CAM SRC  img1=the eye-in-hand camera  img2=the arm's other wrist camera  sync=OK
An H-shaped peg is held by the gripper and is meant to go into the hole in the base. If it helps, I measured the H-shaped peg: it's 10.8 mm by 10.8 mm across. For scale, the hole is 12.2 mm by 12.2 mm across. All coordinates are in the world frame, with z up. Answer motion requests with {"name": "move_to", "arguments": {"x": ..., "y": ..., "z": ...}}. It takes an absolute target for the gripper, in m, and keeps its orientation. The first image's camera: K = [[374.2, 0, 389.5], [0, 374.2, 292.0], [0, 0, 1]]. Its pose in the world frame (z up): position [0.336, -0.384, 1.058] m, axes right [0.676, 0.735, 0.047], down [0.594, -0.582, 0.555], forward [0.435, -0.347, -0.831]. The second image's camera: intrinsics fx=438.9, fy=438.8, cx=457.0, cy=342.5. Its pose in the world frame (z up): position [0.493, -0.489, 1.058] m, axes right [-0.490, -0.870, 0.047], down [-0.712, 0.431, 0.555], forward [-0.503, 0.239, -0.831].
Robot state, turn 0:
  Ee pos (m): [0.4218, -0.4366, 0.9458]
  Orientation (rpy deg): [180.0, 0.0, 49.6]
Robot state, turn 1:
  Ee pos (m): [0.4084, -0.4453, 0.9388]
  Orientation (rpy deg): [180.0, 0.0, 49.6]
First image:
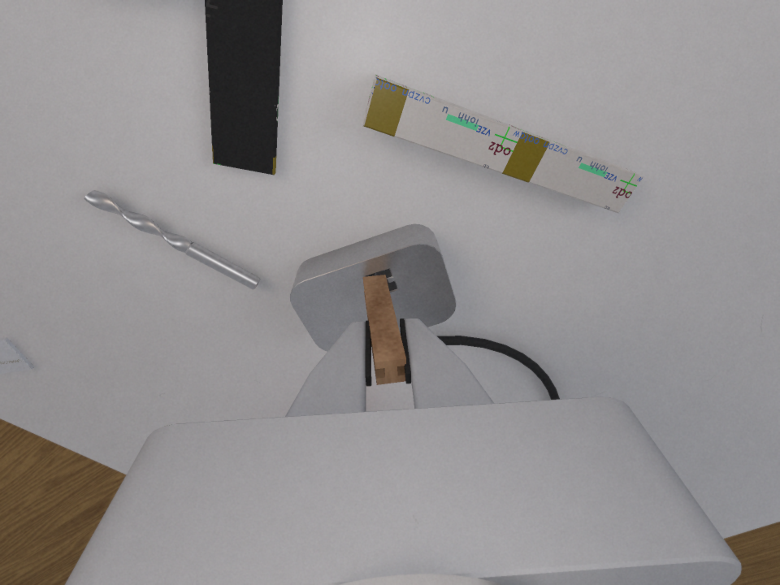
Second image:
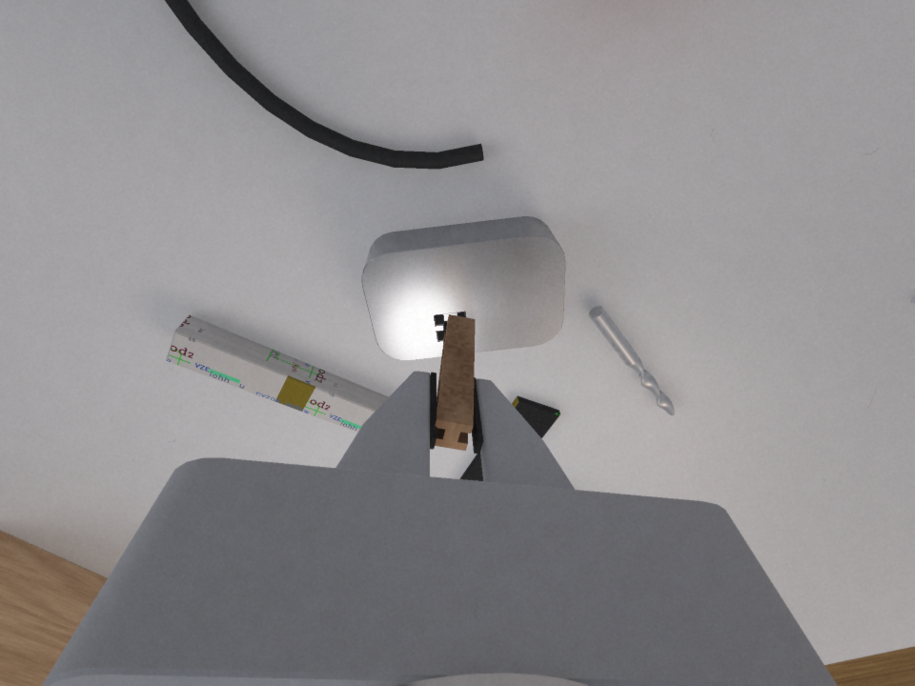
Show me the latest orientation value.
[180.0, 0.0, 49.6]
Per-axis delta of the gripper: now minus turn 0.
[-0.0134, -0.0087, -0.0070]
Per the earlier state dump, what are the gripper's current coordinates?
[0.4084, -0.4453, 0.9388]
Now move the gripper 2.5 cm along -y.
{"name": "move_to", "arguments": {"x": 0.4084, "y": -0.4703, "z": 0.9388}}
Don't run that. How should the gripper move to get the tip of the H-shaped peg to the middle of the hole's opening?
{"name": "move_to", "arguments": {"x": 0.4100, "y": -0.4424, "z": 0.9380}}
